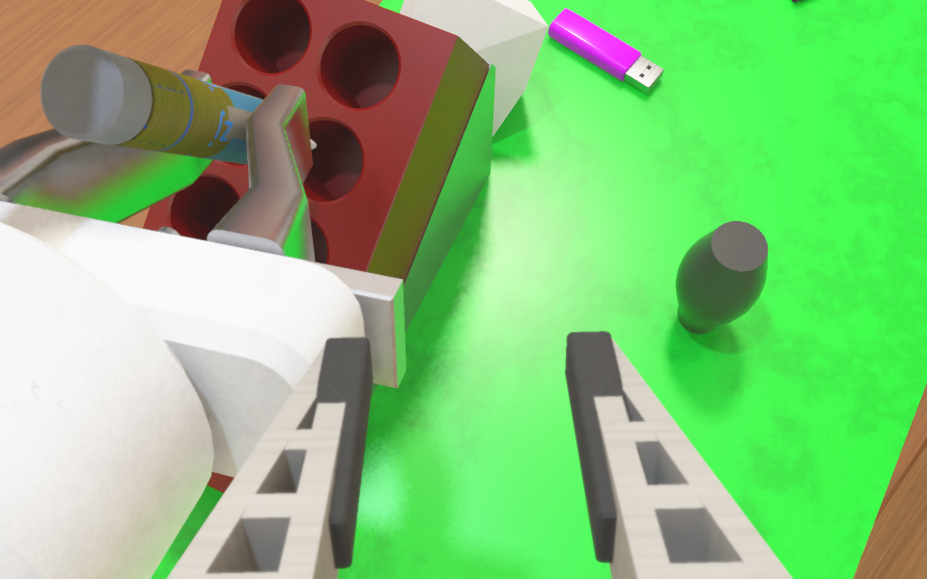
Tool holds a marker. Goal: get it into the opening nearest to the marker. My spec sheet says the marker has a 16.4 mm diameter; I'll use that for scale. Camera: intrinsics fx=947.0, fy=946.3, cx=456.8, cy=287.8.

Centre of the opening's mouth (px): [322, 160]
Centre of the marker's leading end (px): [313, 145]
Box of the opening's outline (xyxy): [284, 119, 361, 201]
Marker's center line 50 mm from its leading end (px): [235, 127]
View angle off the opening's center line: 21°
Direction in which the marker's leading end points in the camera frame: [0.22, -0.06, 0.97]

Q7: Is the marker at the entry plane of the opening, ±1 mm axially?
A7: No
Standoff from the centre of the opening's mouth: 9 mm
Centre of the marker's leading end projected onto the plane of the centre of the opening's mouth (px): [324, 148]

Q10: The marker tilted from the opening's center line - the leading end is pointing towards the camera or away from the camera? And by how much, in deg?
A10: 0°
